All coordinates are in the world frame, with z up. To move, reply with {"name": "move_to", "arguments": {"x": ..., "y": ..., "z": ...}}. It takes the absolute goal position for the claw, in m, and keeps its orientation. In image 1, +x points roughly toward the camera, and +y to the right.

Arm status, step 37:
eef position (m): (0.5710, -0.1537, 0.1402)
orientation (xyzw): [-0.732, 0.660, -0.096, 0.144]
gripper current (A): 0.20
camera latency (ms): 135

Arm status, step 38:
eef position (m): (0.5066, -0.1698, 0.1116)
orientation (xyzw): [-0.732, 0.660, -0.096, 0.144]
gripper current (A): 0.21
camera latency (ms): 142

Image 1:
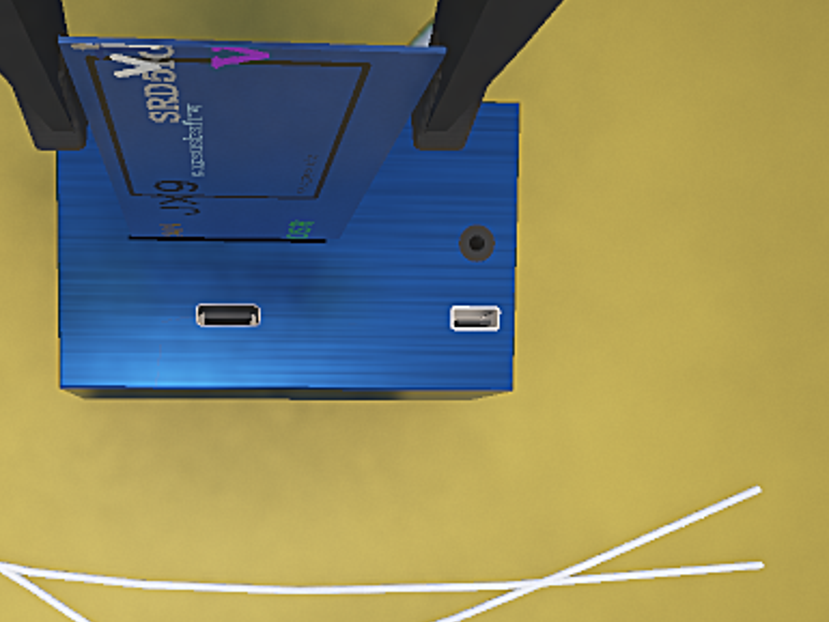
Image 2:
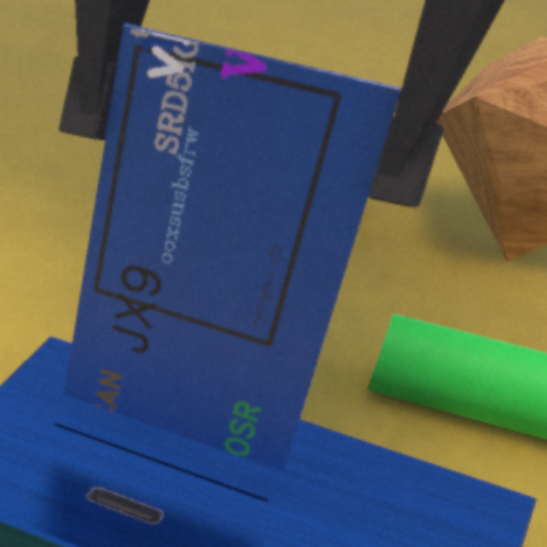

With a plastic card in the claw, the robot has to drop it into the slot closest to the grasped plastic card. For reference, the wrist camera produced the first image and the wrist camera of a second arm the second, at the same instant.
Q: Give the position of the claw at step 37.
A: (0.5710, -0.1537, 0.1402)
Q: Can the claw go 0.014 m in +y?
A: {"name": "move_to", "arguments": {"x": 0.5066, "y": -0.1558, "z": 0.1116}}
